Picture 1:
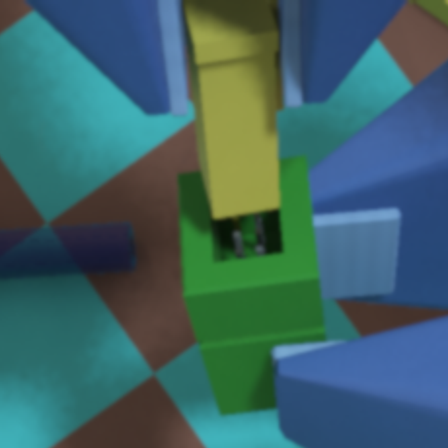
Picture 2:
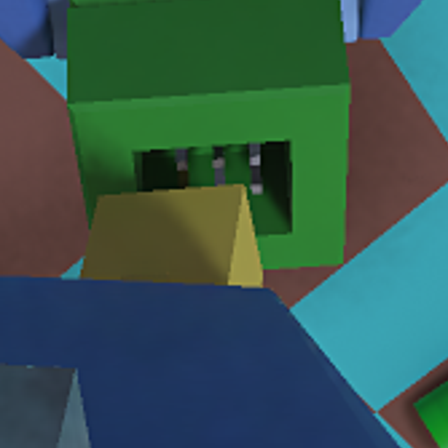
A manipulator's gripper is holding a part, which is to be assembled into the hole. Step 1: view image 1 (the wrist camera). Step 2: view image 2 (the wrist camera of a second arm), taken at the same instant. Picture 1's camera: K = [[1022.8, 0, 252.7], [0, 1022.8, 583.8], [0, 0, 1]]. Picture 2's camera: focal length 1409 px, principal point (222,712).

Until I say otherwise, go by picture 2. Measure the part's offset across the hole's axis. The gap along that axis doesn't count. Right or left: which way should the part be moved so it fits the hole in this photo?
right
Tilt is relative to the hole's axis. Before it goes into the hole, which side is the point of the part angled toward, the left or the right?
It's angled toward the right.
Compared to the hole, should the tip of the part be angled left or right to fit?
Left.
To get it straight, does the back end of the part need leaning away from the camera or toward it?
Away from the camera
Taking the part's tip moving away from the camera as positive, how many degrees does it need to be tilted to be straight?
-4.8°
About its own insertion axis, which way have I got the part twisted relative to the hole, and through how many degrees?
Counterclockwise, through 8.1 degrees.
